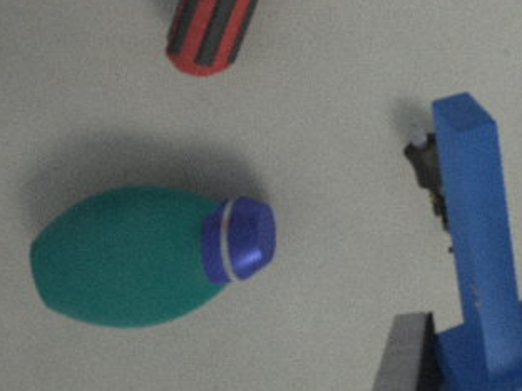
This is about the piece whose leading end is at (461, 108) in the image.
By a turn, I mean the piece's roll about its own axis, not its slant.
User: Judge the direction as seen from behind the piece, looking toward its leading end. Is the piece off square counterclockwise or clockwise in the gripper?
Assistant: clockwise
